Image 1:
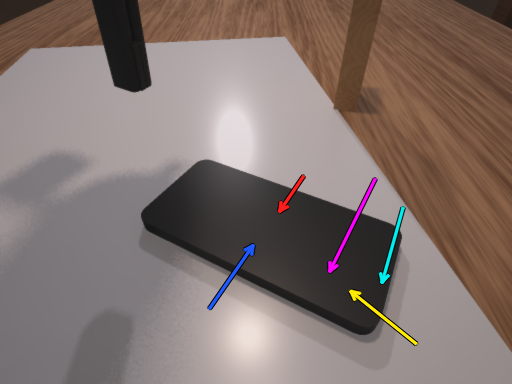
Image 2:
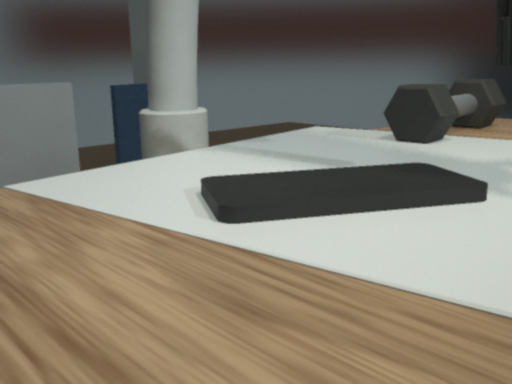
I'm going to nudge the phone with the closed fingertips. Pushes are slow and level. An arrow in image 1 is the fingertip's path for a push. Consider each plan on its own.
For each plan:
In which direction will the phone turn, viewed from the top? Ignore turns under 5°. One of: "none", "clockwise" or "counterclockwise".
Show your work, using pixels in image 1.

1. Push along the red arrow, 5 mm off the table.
Center of mass: [267, 227]
Path: [303, 176] to [279, 211]
Looking along the push, its line passes 1 mm left of the center of mass.
That leaves almost no lever to turn it.
Answer: none

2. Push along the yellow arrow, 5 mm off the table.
Center of mass: [267, 227]
Path: [415, 343] to [350, 291]
Looking along the push, its line passes 2 mm right of the center of mass.
That leaves almost no lever to turn it.
Answer: none
